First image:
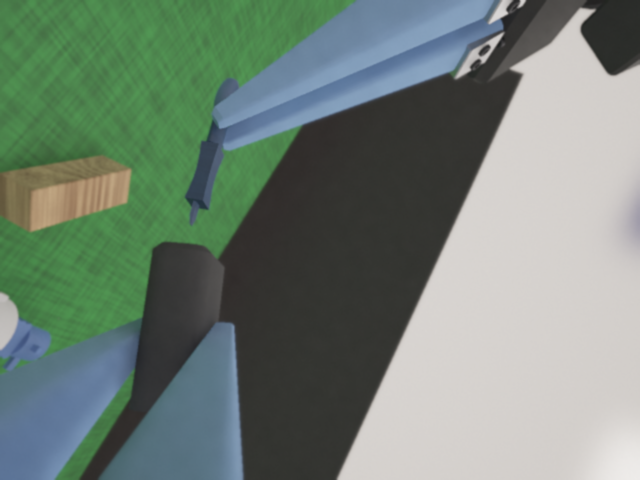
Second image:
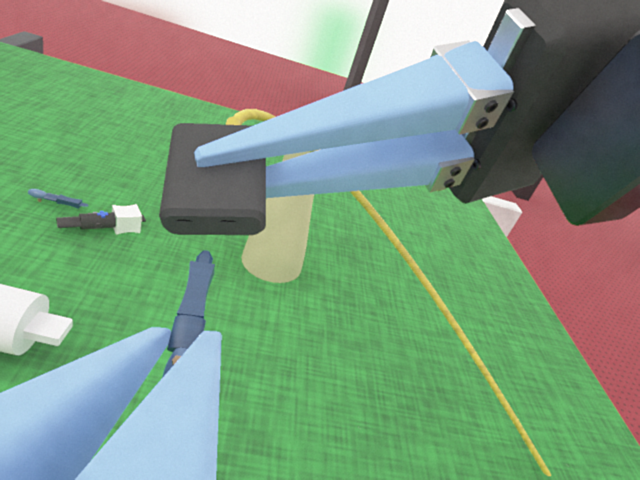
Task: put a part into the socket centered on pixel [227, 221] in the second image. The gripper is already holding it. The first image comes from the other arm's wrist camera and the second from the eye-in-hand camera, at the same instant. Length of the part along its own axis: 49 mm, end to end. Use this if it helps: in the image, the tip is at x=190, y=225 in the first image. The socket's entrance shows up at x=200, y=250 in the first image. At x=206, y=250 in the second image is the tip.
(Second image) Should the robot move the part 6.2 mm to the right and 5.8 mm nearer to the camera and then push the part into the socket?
No. Tilt the part's rear end 6° to the right and 6° further from the camera, pivoting on its tip. Twist it 6° anticlockwise, as seen from its rear end. Then make that move, and guide it straight in.
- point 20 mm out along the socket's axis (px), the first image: x=209, y=180
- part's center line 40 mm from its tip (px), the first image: x=225, y=106
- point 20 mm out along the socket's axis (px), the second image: x=224, y=275
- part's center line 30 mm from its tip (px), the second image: x=187, y=334
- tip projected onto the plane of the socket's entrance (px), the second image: x=208, y=229
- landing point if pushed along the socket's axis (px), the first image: x=187, y=253

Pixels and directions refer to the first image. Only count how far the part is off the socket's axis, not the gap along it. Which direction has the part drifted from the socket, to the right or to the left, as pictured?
It has drifted to the left.

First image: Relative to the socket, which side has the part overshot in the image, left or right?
Left
